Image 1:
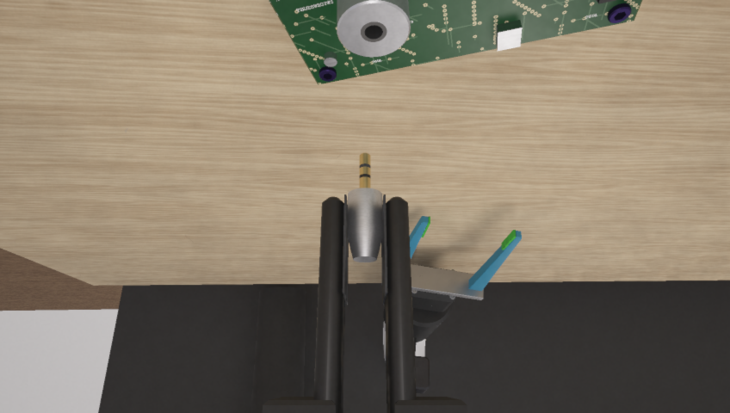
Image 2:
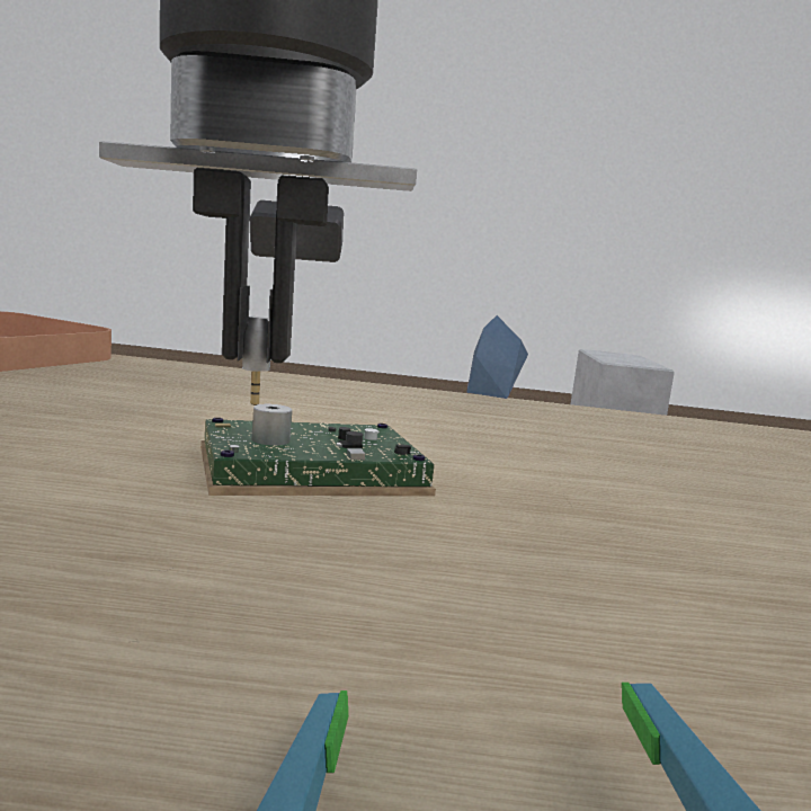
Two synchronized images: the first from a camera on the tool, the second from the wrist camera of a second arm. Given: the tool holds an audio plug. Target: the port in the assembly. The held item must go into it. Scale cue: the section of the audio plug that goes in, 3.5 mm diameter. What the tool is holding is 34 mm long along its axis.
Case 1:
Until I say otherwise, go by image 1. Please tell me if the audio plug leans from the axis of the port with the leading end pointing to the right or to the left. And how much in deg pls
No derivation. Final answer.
Right, 1°
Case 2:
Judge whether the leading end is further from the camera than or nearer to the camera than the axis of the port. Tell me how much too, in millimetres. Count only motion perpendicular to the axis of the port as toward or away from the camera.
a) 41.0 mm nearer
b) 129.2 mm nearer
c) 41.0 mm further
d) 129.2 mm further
c
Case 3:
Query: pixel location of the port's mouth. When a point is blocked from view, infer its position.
(373, 32)
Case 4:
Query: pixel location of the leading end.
(364, 154)
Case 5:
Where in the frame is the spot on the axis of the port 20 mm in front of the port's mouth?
(376, 103)
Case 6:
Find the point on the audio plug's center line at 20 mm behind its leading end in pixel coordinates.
(364, 213)
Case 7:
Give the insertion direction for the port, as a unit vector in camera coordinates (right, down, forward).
[-0.03, -0.92, 0.38]
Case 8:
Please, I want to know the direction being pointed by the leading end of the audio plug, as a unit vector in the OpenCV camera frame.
[0.00, -0.92, 0.38]
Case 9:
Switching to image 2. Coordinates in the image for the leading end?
(254, 404)
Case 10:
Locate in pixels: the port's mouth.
(273, 407)
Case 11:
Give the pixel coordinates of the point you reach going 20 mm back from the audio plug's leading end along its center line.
(256, 353)
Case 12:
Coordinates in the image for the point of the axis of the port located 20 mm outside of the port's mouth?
(276, 363)
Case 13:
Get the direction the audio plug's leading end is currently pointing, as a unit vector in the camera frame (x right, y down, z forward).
[-0.08, 0.98, 0.19]
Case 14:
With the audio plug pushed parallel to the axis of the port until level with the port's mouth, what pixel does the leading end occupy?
(253, 427)
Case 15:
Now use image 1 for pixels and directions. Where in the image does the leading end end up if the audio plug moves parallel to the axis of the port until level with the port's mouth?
(364, 129)
